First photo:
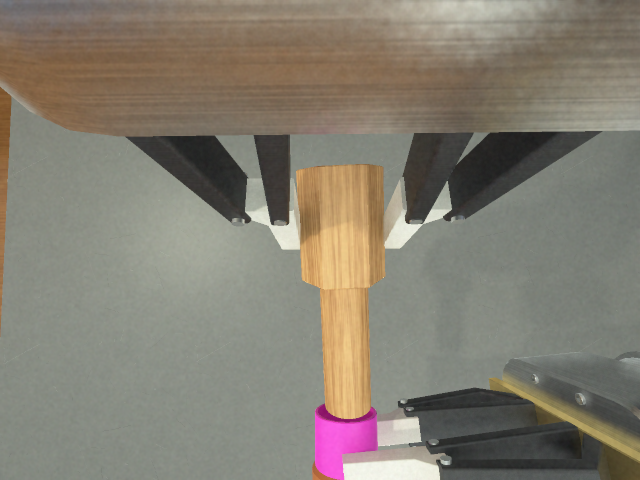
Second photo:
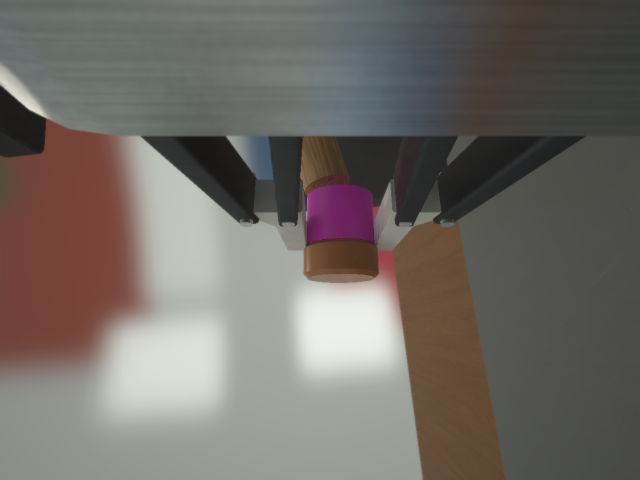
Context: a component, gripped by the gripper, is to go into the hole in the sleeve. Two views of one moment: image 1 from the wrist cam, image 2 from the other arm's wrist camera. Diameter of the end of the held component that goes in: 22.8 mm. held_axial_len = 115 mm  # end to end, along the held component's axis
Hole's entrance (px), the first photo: (345,410)
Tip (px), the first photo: (348,403)
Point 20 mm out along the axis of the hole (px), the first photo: (344,370)
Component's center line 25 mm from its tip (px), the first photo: (346,356)
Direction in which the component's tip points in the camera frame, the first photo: [0.04, 0.99, 0.13]
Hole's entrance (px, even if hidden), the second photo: (339,197)
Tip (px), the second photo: (327,186)
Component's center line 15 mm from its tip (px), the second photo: (319,159)
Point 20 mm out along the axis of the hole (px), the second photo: (339,159)
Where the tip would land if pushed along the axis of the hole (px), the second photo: (327,196)
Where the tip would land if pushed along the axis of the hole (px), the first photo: (348,415)

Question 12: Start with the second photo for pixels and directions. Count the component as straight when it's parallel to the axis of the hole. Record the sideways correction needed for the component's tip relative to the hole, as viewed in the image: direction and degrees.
Left, 15.5°

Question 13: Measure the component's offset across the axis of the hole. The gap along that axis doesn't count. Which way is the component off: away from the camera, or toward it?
toward

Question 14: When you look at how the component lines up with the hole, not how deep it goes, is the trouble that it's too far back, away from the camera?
No

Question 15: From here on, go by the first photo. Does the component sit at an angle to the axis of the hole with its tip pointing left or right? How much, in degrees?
0.9° right

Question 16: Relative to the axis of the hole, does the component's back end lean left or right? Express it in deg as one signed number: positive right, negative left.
-0.9
